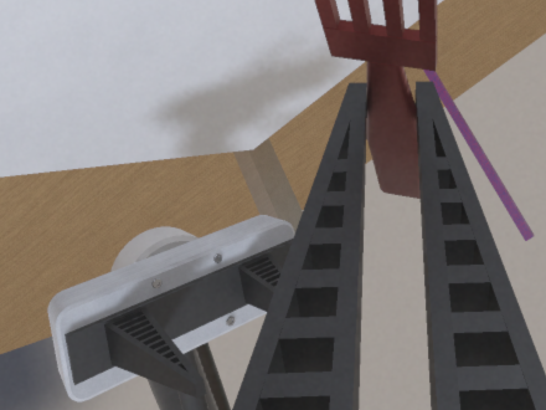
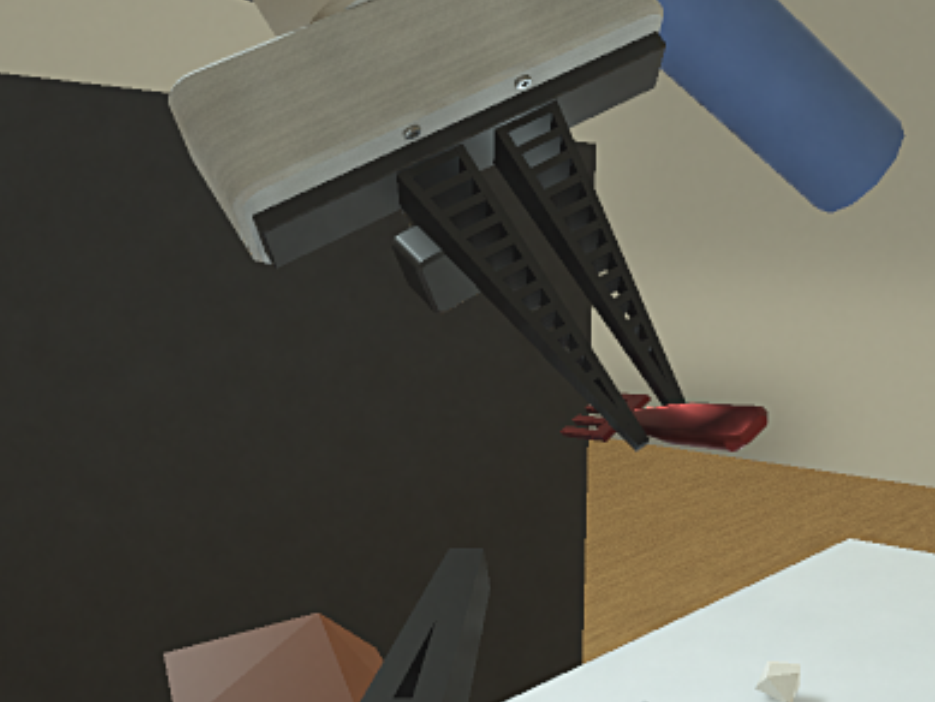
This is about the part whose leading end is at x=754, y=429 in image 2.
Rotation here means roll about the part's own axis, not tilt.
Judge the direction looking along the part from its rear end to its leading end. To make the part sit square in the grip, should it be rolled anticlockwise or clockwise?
Anticlockwise
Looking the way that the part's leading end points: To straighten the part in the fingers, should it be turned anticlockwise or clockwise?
Anticlockwise
